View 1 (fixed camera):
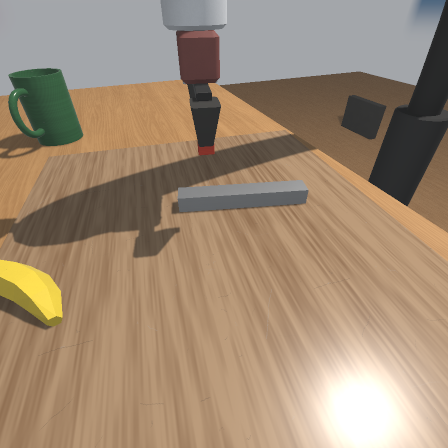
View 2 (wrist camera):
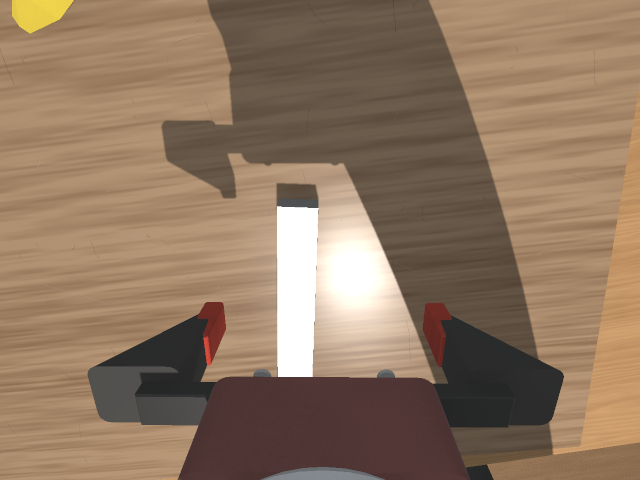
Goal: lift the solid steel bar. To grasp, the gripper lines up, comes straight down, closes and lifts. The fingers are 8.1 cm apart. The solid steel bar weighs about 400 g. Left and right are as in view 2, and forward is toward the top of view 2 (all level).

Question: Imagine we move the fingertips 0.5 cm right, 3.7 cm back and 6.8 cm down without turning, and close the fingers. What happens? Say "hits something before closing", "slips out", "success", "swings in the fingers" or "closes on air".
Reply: success
